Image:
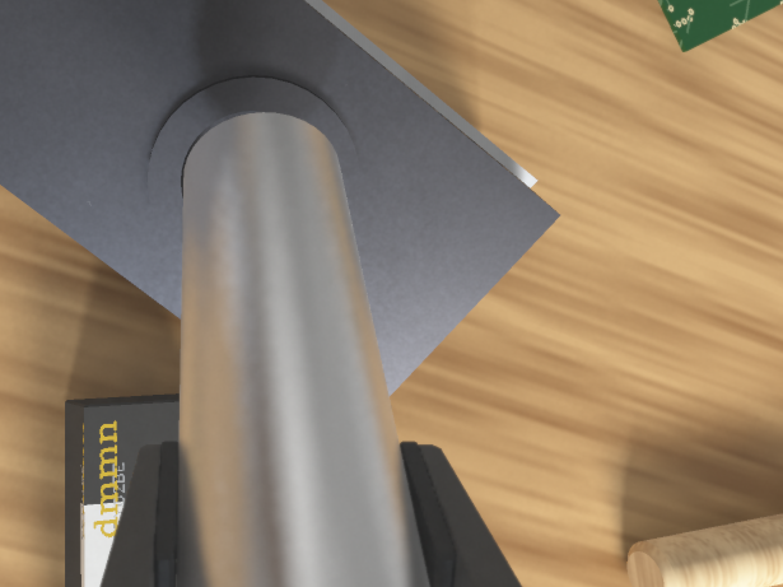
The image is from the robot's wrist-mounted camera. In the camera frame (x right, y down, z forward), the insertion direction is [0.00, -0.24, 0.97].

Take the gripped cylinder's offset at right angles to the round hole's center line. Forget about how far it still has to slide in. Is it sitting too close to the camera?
Yes
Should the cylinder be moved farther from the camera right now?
Yes
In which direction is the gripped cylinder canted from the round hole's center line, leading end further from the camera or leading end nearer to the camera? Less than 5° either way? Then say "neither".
Nearer
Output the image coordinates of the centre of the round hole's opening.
[253, 182]
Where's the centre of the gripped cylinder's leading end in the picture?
[261, 178]
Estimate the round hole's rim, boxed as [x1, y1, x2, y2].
[180, 110, 326, 250]
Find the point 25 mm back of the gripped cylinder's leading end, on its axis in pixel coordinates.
[271, 280]
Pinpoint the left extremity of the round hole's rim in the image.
[182, 195]
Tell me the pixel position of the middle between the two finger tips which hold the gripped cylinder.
[288, 464]
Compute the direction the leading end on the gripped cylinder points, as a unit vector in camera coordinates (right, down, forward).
[-0.01, -0.56, 0.83]
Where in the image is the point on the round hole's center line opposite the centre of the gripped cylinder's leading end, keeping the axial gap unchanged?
[260, 220]
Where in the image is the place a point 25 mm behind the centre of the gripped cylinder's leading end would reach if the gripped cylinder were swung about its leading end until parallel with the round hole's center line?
[271, 227]
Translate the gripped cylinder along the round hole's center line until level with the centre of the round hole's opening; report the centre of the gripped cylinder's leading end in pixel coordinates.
[254, 144]
